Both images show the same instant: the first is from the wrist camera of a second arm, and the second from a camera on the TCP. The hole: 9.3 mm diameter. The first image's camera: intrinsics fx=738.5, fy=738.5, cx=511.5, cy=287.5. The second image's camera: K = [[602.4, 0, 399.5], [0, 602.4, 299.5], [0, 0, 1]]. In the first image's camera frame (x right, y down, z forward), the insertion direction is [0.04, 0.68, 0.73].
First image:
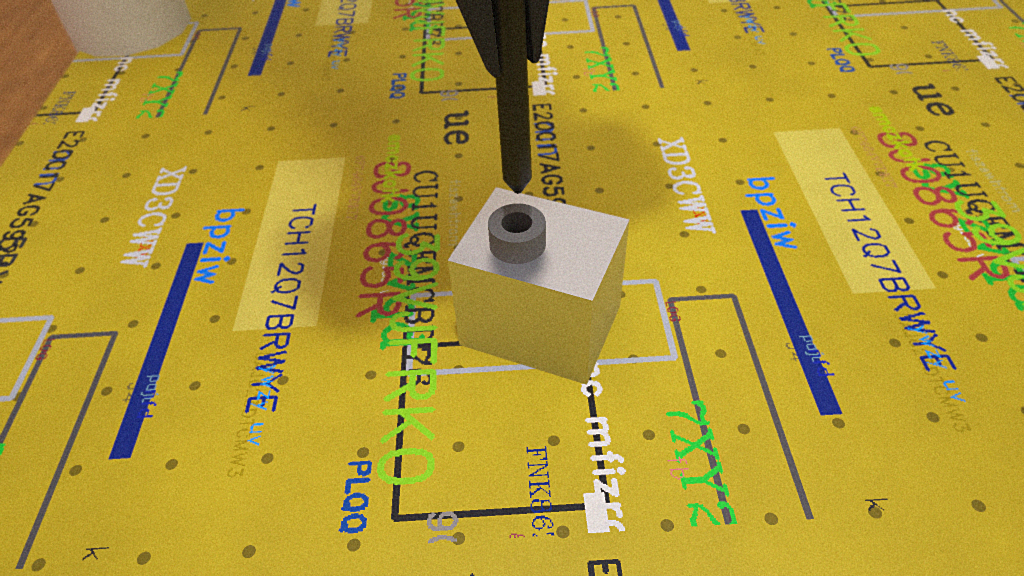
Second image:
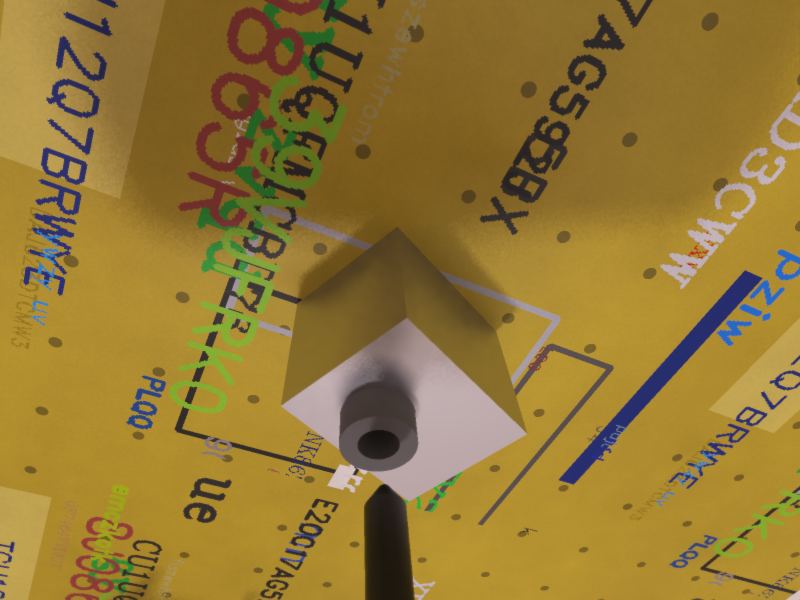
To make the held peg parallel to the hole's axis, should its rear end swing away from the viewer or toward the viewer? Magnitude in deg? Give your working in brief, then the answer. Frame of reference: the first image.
If it were straight, the held peg would be seen about 50° from end-on
It's seen about 54° from end-on
Its rear end leans 54 - 50 = 4° away from the viewer, so its leading end points toward the viewer
So: toward, 4°
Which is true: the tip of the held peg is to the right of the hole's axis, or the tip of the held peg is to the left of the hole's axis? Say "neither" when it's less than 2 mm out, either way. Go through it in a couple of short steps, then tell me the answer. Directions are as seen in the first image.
Leading end at (518, 191), hole at (516, 222)
Gap along the axis ≈ 11.6 mm
Pushed straight in, it lands at (519, 221)
Its miss has a component of 2.5 px to the right
Scale that way ≈ 3.36 px/mm
Offset = 2.5 / 3.36 = 0.7 mm
So: neither
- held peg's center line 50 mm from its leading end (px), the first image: (508, 21)
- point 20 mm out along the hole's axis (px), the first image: (514, 168)
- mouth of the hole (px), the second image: (378, 444)
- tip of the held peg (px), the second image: (384, 488)
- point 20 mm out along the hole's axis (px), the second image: (380, 524)
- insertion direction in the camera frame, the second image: [-0.05, -0.56, 0.83]
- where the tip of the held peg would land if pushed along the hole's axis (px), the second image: (382, 444)
